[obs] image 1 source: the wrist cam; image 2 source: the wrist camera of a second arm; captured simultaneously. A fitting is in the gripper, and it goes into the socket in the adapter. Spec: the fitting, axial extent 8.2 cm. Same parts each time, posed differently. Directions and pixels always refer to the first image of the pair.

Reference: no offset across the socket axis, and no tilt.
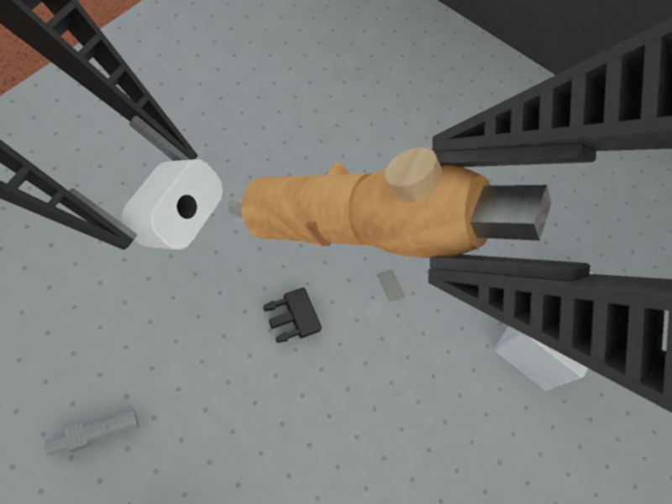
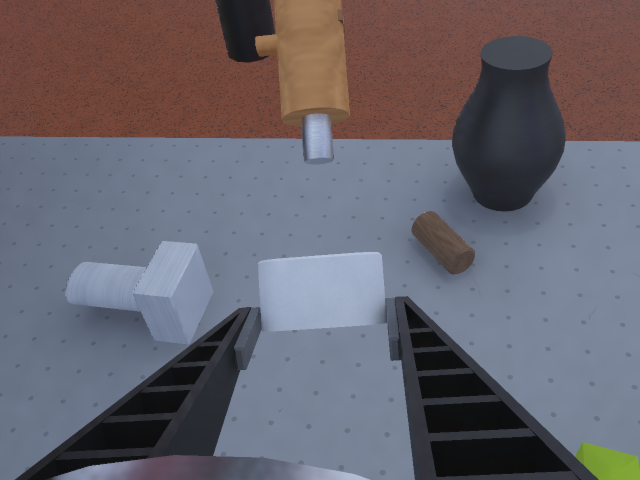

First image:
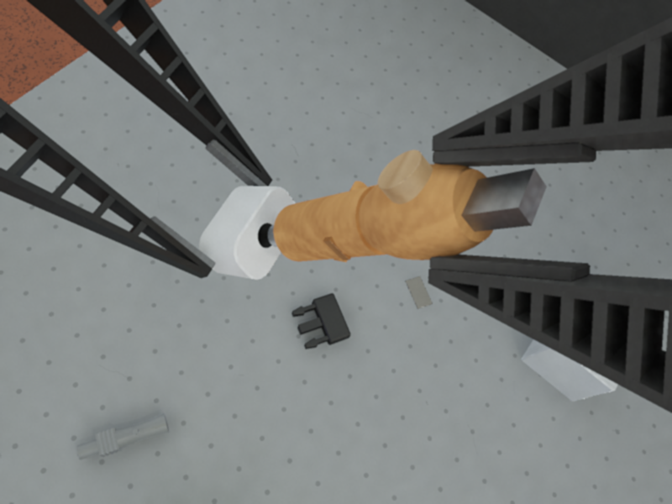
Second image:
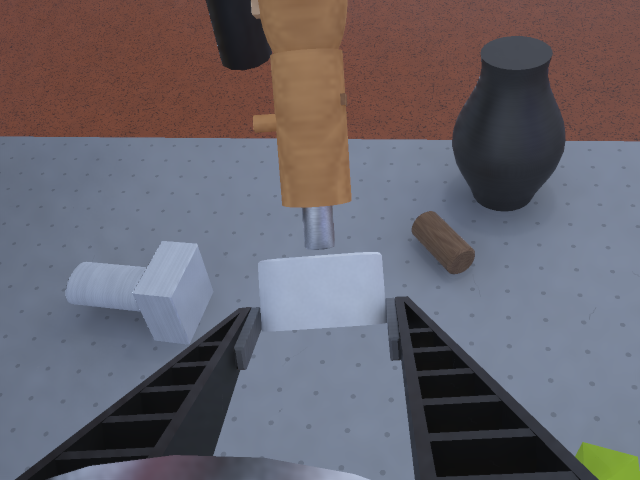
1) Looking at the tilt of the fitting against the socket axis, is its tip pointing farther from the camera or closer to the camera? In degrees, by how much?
farther, 13°

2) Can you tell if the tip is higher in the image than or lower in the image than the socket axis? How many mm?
higher, 0.3 mm
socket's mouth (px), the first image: (266, 235)
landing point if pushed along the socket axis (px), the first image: (271, 235)
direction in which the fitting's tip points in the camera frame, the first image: [-0.63, 0.06, 0.77]
